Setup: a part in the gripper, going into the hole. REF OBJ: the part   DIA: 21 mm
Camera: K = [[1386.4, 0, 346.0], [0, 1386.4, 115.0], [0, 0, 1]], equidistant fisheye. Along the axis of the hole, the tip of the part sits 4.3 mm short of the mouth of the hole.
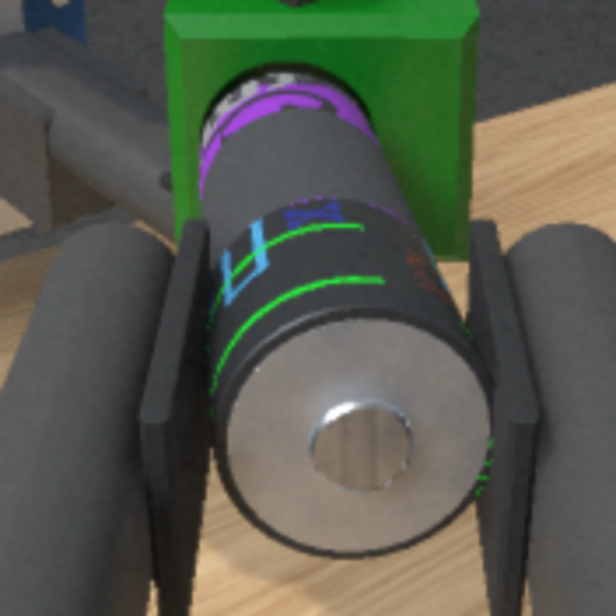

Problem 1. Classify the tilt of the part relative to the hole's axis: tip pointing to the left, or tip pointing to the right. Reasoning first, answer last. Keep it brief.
Tip at (287, 159)
50 mm back along its center line: (330, 329)
If it were straight, that would be at (268, 407)
The difference has a component of 55.5 px to the right
At about 11.68 px/mm, that's 55.5 / 11.68 = 4.8 mm
Its rear end leans asin(4.8 / 50) = 6° that way, so its tip points to the left
So: left
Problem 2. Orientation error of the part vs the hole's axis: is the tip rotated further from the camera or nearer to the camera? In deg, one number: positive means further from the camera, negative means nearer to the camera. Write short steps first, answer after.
If it were straight, the part would be seen about 26° from end-on
It's seen about 17° from end-on
Its rear end leans 26 - 17 = 9° nearer to the camera, so its tip points further from the camera
So: +9
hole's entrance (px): (287, 143)
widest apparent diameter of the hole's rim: 177 px
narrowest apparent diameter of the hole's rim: 159 px
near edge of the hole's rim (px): (294, 61)
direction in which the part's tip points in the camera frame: [-0.11, -0.26, 0.96]
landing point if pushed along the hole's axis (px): (288, 143)
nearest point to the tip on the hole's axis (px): (286, 158)
